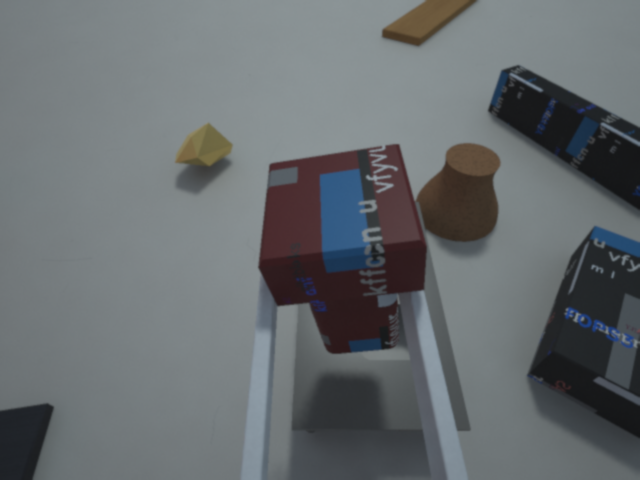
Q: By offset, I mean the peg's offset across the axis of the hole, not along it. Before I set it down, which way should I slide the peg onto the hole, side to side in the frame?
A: Right
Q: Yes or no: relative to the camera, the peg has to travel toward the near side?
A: No
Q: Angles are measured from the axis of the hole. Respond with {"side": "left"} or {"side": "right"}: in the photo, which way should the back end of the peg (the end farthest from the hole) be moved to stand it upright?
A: {"side": "right"}
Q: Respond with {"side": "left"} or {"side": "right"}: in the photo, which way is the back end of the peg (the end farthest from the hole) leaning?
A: {"side": "left"}
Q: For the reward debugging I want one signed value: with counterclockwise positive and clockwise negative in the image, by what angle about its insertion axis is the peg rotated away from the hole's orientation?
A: 2°
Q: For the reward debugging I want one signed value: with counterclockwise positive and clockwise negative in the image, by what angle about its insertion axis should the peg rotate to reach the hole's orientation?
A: -2°
